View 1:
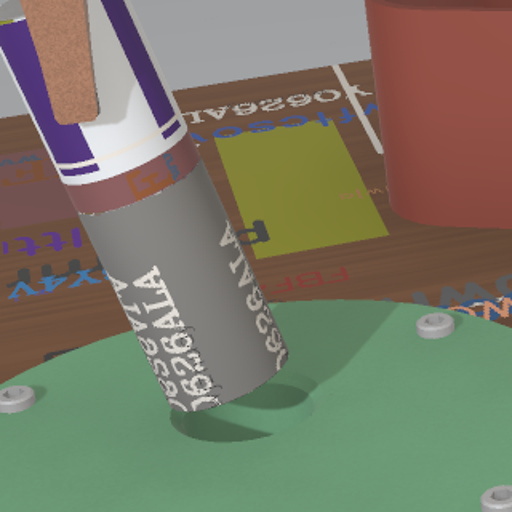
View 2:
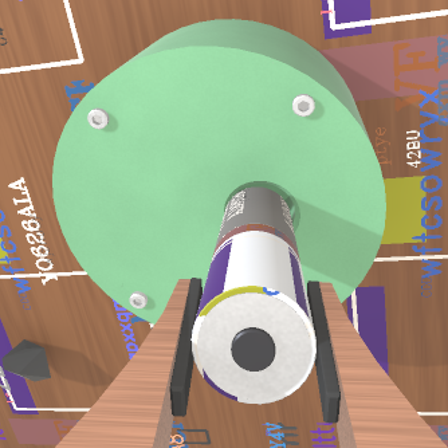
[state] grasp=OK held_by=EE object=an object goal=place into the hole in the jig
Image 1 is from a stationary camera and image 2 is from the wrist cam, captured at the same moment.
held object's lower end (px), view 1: (229,378)
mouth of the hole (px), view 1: (246,404)
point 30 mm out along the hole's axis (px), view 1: (221,240)
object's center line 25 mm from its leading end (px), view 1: (168,246)
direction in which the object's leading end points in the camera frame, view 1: [0.31, 0.88, 0.35]
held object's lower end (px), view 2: (257,219)
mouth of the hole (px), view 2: (261,214)
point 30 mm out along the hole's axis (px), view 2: (254,274)
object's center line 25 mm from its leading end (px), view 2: (256,248)
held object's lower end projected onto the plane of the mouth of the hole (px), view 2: (258,209)
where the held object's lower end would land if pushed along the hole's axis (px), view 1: (234,409)
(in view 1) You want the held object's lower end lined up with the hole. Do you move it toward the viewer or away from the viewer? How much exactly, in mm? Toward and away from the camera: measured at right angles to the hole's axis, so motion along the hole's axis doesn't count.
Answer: 0.8 mm away
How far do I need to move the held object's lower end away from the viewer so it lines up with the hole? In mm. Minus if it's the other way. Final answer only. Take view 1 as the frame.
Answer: +0.8
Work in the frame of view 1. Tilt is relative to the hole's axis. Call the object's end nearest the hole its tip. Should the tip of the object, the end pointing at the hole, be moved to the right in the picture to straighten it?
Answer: No
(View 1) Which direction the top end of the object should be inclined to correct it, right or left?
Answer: It should be inclined to the right.
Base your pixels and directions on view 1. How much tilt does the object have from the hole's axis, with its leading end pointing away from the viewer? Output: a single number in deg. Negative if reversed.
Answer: -4.5
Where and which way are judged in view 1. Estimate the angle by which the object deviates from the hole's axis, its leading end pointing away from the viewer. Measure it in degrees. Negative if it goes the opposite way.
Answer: -4.5
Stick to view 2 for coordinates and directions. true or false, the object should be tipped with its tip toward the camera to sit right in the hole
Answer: true
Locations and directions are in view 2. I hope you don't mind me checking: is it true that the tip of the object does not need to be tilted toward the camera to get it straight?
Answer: No
